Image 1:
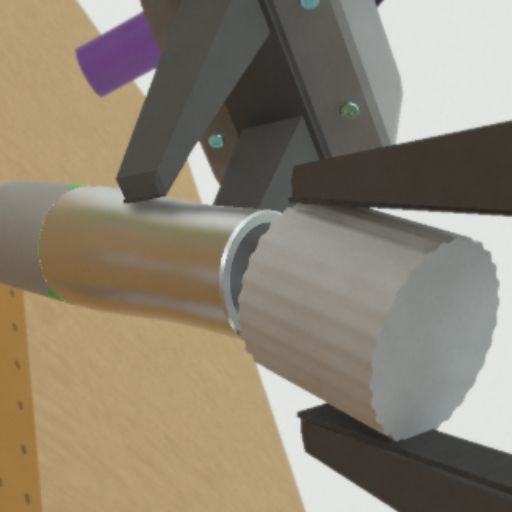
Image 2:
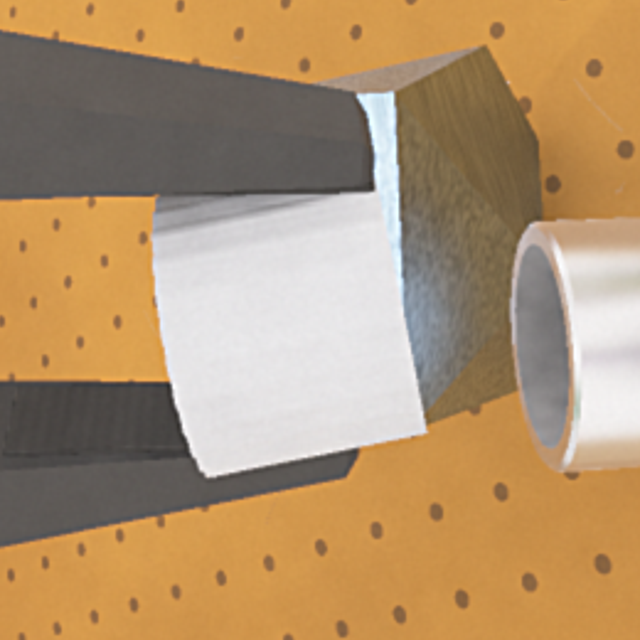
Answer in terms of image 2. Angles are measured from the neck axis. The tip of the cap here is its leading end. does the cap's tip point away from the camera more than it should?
no
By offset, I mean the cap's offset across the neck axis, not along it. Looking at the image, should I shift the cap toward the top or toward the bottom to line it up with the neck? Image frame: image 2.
Shift it toward the bottom of the image.
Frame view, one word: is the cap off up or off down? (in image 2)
up
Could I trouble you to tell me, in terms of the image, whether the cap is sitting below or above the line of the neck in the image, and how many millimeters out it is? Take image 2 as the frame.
Above, 6 mm
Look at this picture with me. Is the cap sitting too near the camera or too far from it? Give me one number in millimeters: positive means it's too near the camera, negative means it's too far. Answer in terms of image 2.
-5 mm
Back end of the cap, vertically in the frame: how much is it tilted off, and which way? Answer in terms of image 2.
8°, down
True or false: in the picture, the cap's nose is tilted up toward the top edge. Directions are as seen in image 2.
True
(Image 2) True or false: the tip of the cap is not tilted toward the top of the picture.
False
